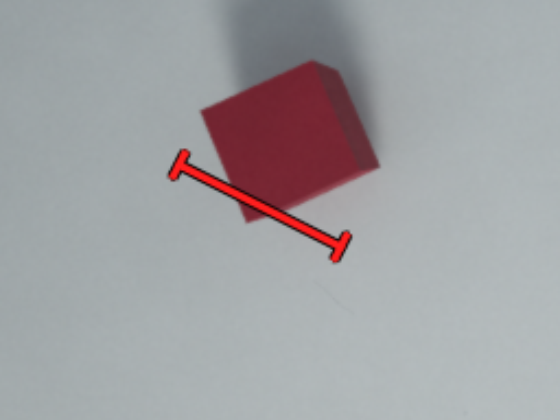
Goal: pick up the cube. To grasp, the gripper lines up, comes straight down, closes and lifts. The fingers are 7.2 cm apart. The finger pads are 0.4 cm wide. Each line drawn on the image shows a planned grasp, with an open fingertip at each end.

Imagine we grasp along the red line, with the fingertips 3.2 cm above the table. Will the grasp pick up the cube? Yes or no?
No
